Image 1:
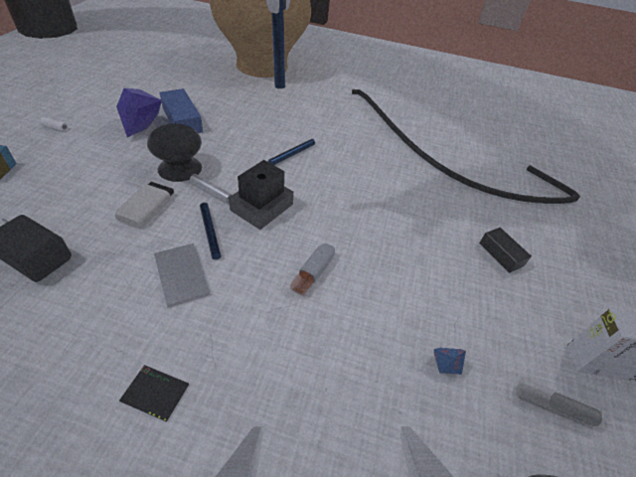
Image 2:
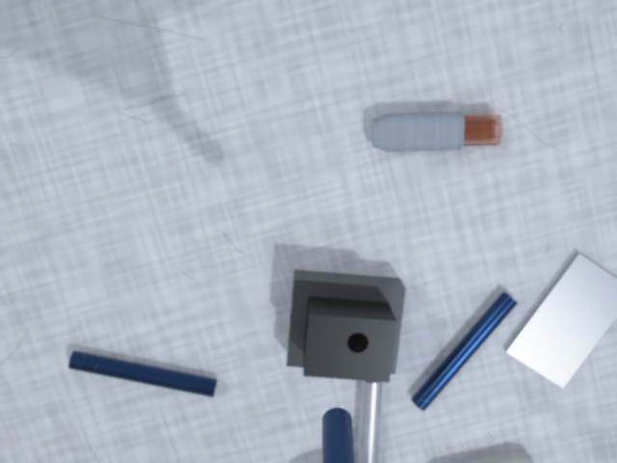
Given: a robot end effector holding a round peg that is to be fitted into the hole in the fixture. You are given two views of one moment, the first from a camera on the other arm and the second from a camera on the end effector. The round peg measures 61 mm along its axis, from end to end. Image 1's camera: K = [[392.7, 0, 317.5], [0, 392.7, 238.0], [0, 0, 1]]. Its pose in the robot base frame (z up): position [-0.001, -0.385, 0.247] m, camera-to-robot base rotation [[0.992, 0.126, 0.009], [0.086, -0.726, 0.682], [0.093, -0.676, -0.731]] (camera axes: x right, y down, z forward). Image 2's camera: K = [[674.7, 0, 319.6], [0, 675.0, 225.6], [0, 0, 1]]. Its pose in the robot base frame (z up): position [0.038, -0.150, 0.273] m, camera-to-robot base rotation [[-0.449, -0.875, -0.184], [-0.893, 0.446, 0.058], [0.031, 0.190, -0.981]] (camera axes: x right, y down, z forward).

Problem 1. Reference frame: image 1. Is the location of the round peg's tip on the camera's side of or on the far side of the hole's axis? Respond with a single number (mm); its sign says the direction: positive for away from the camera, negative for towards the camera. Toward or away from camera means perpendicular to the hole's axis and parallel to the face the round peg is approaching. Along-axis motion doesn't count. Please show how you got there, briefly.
Image 1: tip at [280, 86], hole at [261, 176]
Image 2: tip at [337, 421], hole at [357, 342]
Let g be the gap along the axis, d the offset away from image 1's camera, and s the offset to the right in image 1
s ≈ 13.7 mm
In image 1 it looks 62.4 mm out along the axis: 0.78 g + 0.62 d - 0.02 s = 62.4
In image 2 it looks -9.7 mm across the axis (right is positive): -0.92 d - 0.39 s = -9.7
Solving: g = 76.6 mm, d = 4.7 mm
Answer: 4.7

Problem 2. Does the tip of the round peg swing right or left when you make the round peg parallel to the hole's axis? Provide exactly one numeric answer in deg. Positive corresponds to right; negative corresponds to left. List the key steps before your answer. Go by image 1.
Tip at [280, 86]
30 mm back along its center line: [278, 40]
If it were straight, that would be at [281, 42]
The difference has a component of 2.5 px left
At about 1.55 px/mm, that's 2.5 / 1.55 = 1.6 mm
Its back end leans asin(1.6 / 30) = 3° that way, so its tip points right
Answer: -3

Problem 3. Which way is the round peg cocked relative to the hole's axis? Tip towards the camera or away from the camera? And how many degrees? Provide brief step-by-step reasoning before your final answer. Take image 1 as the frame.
If it were straight, the round peg would be seen about 64° from end-on
It's seen about 68° from end-on
Its back end leans 68 - 64 = 4° away from the camera, so its tip points towards the camera
Answer: 4 degrees towards

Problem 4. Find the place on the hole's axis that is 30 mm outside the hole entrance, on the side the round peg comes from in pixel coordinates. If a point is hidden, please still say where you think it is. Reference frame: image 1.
[261, 145]

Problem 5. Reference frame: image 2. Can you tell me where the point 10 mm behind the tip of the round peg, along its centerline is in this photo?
[338, 444]

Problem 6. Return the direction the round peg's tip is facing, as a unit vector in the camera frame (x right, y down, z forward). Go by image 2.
[0.00, -0.28, 0.96]

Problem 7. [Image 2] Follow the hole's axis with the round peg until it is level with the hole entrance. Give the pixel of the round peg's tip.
[325, 321]

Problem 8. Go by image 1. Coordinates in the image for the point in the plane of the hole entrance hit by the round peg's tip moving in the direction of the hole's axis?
[278, 173]

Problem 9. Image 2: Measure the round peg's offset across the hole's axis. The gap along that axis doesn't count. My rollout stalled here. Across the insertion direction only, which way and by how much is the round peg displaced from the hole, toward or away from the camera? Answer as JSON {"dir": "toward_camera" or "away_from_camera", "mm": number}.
{"dir": "toward_camera", "mm": 10.2}
